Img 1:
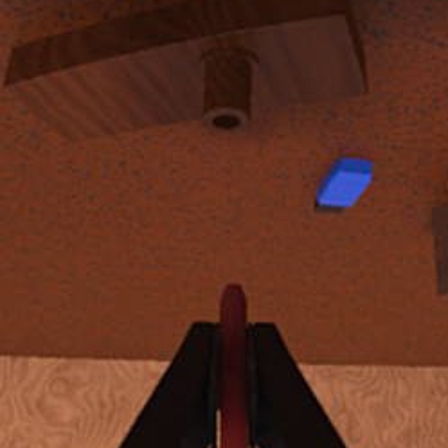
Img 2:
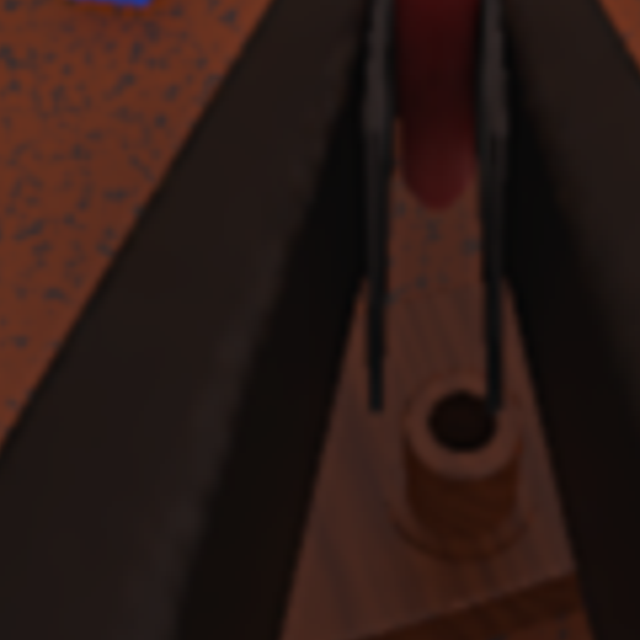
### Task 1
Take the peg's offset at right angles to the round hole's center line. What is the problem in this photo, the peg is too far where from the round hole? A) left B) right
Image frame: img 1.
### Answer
B
